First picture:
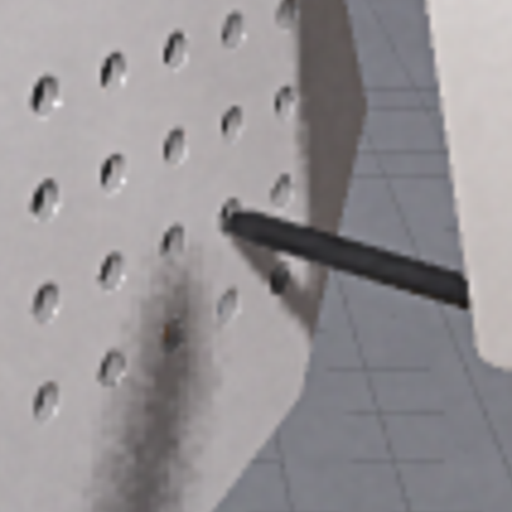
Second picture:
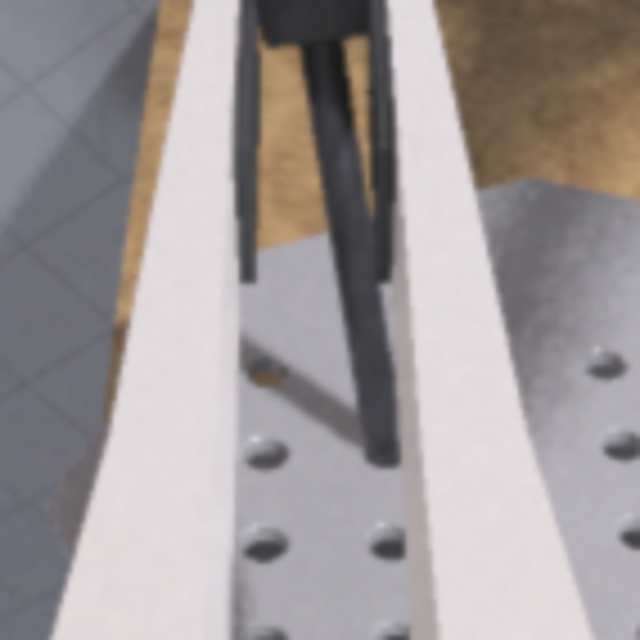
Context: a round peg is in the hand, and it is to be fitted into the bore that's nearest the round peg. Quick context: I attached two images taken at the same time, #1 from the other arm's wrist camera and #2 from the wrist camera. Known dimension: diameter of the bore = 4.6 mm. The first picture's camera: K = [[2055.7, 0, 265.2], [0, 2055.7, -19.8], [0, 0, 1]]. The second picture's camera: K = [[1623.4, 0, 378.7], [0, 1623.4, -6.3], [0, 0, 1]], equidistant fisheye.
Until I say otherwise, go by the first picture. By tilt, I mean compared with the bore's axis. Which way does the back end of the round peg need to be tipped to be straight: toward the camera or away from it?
The back end needs to be tipped toward the camera.
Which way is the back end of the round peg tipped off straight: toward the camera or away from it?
The back end is tipped away from the camera.
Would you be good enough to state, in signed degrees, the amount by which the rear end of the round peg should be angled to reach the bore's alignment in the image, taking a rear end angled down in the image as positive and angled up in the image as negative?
-3°
